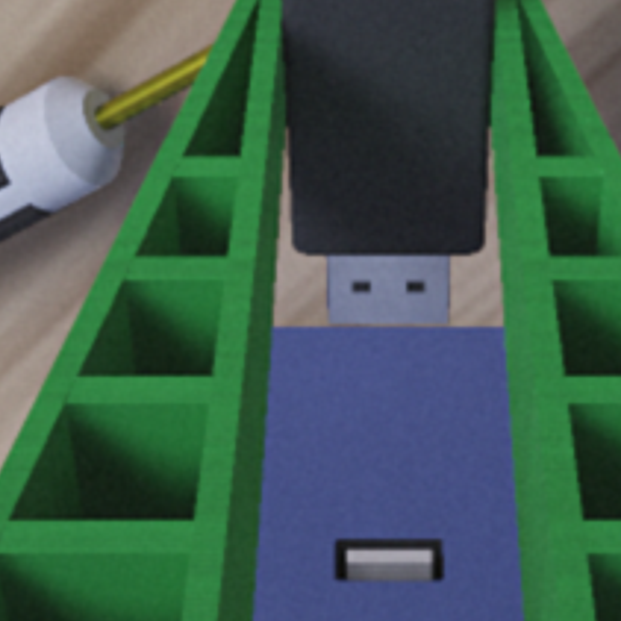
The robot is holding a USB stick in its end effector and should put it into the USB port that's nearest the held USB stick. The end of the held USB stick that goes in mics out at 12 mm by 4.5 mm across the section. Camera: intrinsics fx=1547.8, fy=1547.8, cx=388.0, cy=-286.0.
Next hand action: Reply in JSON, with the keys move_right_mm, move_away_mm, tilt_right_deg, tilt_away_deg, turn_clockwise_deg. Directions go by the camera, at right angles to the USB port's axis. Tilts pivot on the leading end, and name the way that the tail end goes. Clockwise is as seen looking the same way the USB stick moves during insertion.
{"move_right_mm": 0.1, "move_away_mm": 0.0, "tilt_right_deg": 0, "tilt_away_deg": 0, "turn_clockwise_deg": 0}
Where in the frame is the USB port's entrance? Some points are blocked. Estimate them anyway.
[389, 559]
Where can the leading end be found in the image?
[388, 306]
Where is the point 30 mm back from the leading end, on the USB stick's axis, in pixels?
[388, 84]
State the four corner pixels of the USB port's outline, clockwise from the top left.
[334, 538], [443, 538], [444, 581], [333, 581]
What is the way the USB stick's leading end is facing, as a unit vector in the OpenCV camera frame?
[0.00, 0.86, 0.51]
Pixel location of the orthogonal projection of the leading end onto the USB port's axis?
[389, 306]
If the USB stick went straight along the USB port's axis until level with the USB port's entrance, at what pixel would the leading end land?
[388, 559]
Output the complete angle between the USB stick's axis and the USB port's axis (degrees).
0.0°
